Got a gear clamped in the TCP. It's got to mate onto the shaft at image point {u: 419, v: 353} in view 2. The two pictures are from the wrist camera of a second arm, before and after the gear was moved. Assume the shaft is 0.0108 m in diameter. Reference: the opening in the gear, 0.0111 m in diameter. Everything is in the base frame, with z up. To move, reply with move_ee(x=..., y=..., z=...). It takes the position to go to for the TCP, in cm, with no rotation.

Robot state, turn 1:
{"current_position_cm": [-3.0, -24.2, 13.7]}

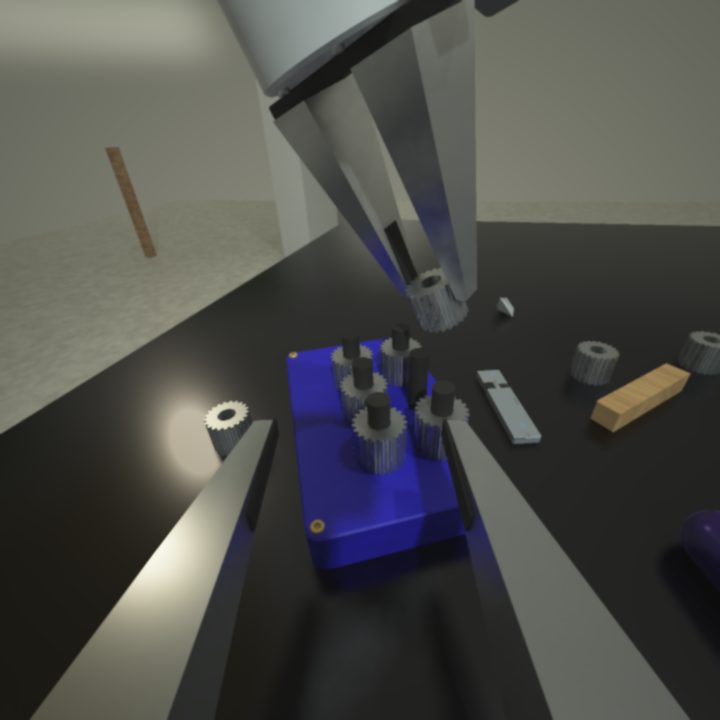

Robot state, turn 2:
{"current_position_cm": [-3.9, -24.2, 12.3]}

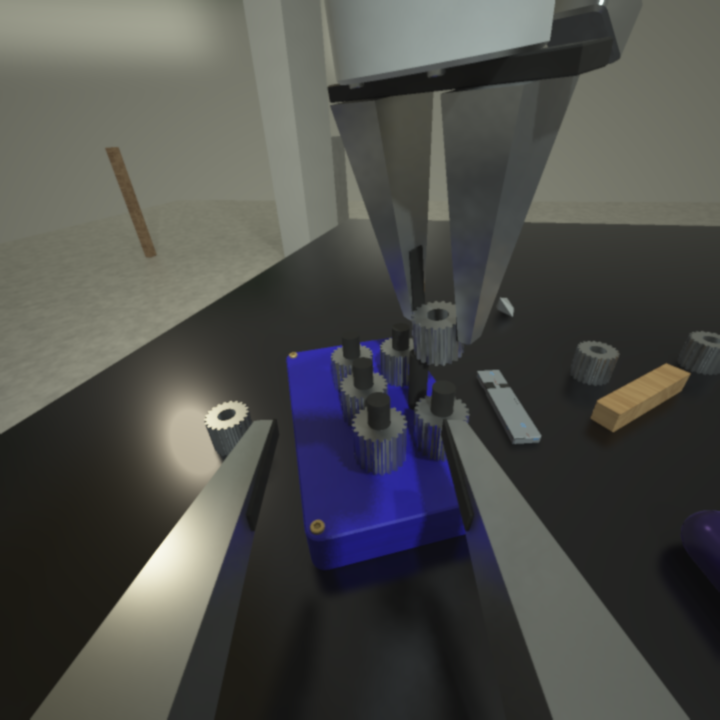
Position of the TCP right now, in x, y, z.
[-3.9, -24.2, 12.3]
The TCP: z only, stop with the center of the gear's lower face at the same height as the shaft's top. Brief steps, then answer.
Now at [-3.9, -24.2, 12.3]
Move by [0.0, 0.0, -0.2]
x: -3.9 + 0.0 = -3.9
y: -24.2 + 0.0 = -24.2
z: 12.3 - 0.2 = 12.1
Final answer: move_ee(x=-3.9, y=-24.2, z=12.1)
